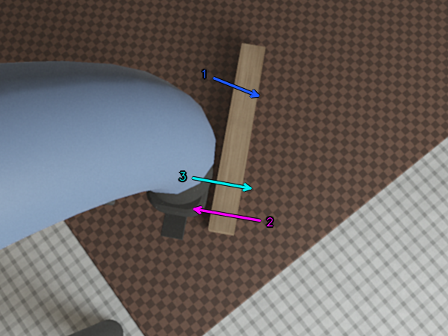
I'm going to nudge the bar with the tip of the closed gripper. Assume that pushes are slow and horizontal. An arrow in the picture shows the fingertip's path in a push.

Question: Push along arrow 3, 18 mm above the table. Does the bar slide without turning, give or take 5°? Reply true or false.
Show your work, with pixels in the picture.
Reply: The push goes from [193, 178] to [250, 188].
In the picture, it goes mostly right.
The center of mass is at [237, 137].
The push's line passes below the center of mass.
Pushing right, below the center of mass, turns it counterclockwise.
Answer: false
